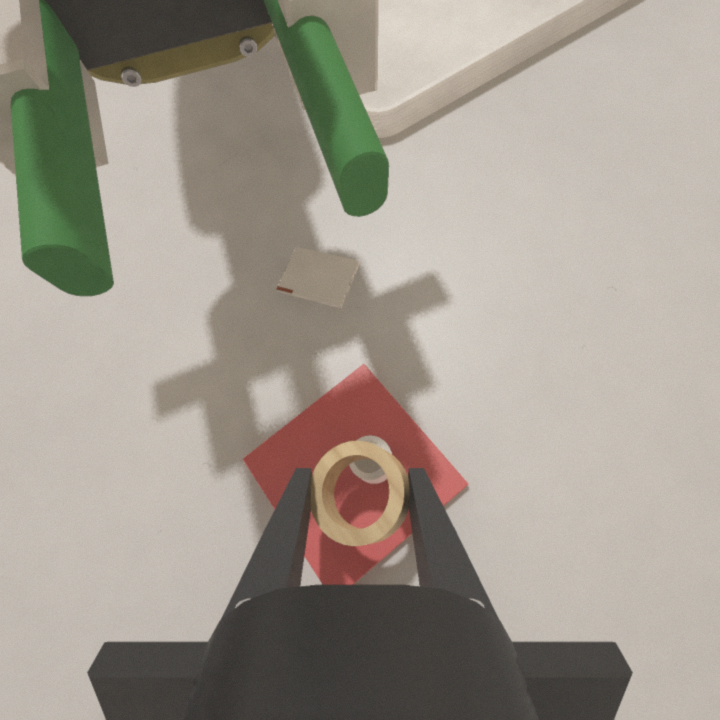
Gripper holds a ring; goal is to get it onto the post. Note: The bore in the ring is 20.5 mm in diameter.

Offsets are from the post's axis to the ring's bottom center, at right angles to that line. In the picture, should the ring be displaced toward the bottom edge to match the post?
No
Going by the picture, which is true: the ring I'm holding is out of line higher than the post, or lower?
lower
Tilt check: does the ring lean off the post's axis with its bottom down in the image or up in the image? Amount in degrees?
0°
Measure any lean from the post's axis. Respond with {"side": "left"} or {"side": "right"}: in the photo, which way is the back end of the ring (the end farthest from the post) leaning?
{"side": "left"}
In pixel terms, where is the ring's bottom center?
(365, 493)
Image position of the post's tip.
(369, 456)
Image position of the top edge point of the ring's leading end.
(364, 446)
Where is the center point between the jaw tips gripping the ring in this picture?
(359, 481)
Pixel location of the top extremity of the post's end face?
(368, 440)
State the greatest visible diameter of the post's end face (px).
33 px
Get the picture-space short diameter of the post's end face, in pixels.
32 px
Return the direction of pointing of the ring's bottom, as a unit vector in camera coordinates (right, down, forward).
[0.31, 0.34, 0.89]
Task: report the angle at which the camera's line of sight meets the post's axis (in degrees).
11°
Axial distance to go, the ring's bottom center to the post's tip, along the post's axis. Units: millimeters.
Unclear when looking along the axis: roughly 1 to 16 mm. A side view would help.
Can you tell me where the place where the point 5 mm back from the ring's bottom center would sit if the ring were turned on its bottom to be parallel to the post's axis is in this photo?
(362, 491)
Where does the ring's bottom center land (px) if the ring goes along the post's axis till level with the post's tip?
(366, 493)
